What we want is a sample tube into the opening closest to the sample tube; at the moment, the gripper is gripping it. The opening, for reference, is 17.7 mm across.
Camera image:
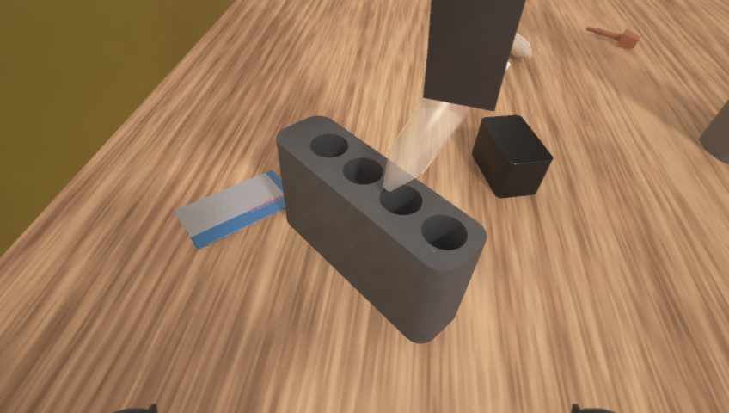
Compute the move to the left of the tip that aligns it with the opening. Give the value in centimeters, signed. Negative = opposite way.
-0.6
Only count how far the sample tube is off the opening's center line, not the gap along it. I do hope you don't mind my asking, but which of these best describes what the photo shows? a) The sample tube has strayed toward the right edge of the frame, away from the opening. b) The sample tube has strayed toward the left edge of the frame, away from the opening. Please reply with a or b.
b
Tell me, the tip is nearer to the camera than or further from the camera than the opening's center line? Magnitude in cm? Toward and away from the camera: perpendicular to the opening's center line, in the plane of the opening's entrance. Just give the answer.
Further, 0.2 cm
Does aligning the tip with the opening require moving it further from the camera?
No
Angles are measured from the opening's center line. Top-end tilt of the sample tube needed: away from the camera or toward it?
The top end needs tilting 13.6° toward the camera.
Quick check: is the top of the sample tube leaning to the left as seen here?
No.
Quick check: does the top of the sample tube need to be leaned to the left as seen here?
Yes.
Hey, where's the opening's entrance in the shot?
x=401, y=199
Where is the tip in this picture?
x=387, y=188
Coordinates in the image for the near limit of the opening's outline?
x=399, y=214
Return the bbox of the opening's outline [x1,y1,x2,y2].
[379, 184, 422, 215]
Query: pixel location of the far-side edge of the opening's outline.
x=402, y=184
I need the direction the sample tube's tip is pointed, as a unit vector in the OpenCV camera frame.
[-0.48, 0.71, 0.52]
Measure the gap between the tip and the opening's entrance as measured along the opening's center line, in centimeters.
0.3 cm
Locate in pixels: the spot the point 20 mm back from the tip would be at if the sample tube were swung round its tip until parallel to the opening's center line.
x=392, y=149
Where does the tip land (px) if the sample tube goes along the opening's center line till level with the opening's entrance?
x=386, y=193
